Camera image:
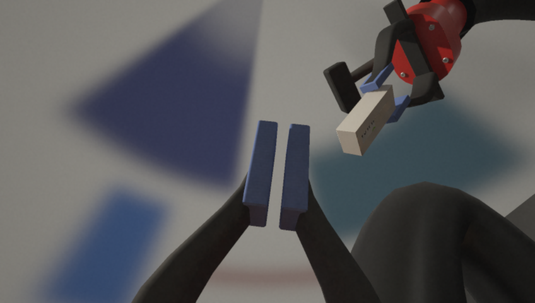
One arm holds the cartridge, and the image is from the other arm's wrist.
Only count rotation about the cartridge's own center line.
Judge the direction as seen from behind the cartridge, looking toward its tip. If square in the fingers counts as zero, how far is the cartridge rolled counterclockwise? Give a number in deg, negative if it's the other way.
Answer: 17
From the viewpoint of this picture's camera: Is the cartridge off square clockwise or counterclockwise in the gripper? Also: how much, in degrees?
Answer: 17 degrees clockwise
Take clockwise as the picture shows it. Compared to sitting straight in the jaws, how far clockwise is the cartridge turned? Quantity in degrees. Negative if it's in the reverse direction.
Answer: 17
